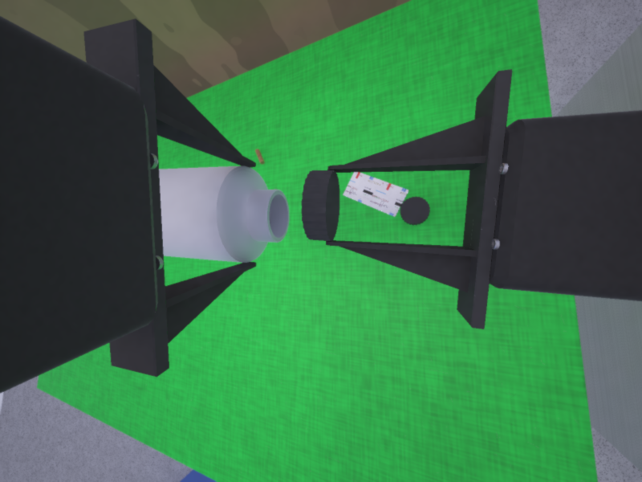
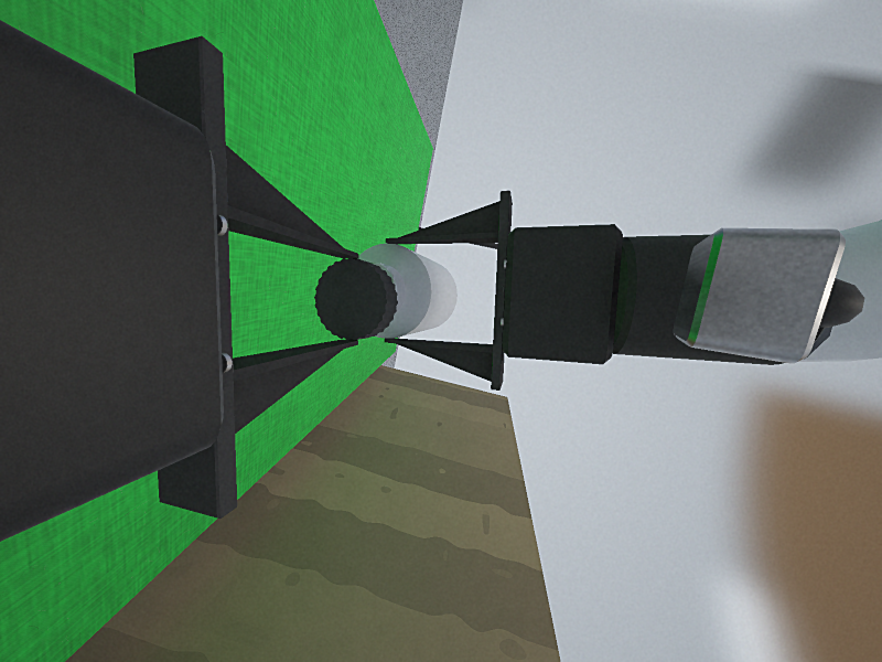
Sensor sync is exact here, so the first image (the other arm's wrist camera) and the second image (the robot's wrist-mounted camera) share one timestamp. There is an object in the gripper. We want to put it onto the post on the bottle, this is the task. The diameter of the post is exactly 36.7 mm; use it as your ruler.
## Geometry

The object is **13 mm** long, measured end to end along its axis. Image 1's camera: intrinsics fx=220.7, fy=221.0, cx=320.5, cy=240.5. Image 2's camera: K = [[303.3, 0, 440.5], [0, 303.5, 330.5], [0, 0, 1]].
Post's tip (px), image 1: (279, 216)
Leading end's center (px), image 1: (312, 206)
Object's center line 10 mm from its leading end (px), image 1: (328, 206)
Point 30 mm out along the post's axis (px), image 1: (321, 217)
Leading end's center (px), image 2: (362, 300)
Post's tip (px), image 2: (370, 290)
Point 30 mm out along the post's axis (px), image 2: (343, 287)
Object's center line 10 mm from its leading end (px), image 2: (352, 299)
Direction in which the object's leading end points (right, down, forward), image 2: [0.27, -0.06, 0.96]
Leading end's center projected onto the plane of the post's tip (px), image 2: (384, 301)
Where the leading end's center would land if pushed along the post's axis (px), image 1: (272, 205)
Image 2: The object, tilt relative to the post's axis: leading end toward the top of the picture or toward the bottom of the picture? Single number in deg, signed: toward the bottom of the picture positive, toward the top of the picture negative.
1
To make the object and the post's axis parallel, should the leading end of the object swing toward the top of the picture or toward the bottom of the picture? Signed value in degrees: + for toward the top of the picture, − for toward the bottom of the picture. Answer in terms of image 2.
1
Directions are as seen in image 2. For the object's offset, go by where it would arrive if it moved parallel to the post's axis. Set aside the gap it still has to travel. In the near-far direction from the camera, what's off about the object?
It's too near the camera.
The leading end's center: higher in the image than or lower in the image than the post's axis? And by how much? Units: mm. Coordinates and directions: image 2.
Lower, 6.5 mm
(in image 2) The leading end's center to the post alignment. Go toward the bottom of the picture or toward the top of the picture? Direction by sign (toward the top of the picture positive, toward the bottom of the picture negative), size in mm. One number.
6.5
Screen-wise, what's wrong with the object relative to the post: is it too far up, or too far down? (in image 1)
It's too far up on the screen.
